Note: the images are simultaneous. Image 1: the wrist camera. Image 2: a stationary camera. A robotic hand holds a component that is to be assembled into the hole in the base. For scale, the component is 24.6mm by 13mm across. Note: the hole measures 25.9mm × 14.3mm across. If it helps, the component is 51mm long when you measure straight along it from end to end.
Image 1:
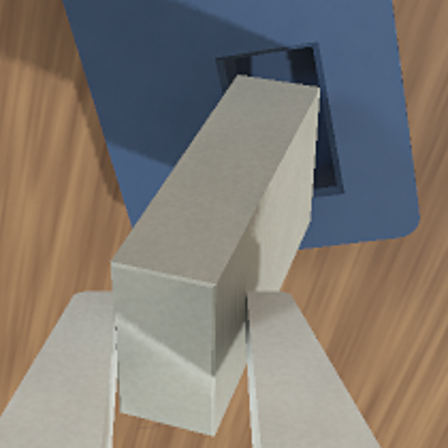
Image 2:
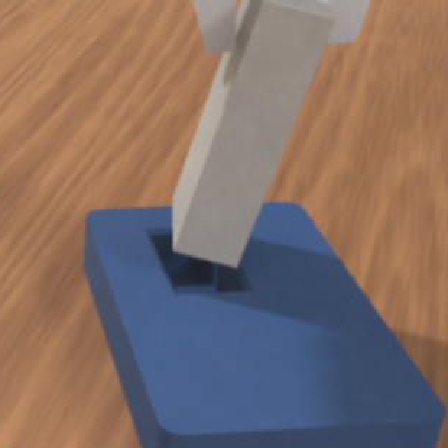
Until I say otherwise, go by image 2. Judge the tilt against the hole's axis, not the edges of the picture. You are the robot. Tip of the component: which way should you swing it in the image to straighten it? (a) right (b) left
a
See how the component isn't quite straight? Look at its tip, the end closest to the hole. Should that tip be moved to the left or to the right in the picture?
Right
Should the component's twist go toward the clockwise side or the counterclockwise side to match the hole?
counterclockwise
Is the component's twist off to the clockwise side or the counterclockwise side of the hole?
clockwise
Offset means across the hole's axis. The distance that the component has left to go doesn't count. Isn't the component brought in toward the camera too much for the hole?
No
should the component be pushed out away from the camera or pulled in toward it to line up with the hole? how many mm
pulled in toward the camera, 0.8 mm
